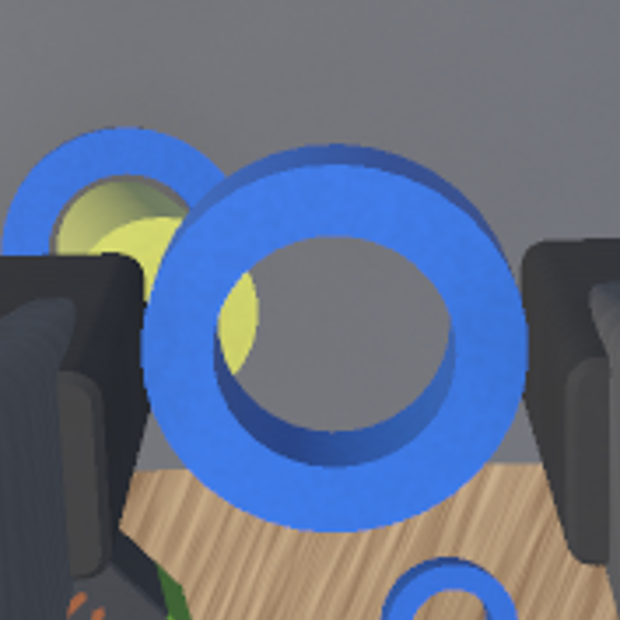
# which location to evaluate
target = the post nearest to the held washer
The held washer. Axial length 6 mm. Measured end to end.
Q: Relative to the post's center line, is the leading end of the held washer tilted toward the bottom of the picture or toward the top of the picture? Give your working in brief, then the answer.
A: Leading end at (334, 322)
10 mm back along its center line: (334, 374)
If it were straight, that would be at (360, 342)
The difference has a component of 31.5 px toward the bottom of the picture
At about 17.07 px/mm, that's 31.5 / 17.07 = 1.8 mm
Its rear end leans asin(1.8 / 10) = 10° that way, so its leading end points toward the top of the picture
Answer: Up
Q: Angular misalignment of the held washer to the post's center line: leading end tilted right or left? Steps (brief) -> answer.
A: Leading end at (334, 322)
10 mm back along its center line: (334, 374)
If it were straight, that would be at (360, 342)
The difference has a component of 25.0 px left
At about 16.97 px/mm, that's 25.0 / 16.97 = 1.5 mm
Its rear end leans asin(1.5 / 10) = 9° that way, so its leading end points right
Answer: Right
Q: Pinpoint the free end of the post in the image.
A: (162, 313)
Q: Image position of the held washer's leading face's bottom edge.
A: (333, 494)
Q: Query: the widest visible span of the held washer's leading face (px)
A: 367 px
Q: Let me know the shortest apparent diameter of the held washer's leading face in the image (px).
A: 348 px
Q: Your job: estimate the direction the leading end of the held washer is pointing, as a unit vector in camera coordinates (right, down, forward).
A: [0.01, -0.25, 0.97]
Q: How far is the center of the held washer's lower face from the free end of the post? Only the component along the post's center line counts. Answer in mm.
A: Unclear from nearly end-on: about 5 to 18 mm. A side view would help.
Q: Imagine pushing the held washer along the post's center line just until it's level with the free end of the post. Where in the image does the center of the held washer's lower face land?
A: (316, 310)
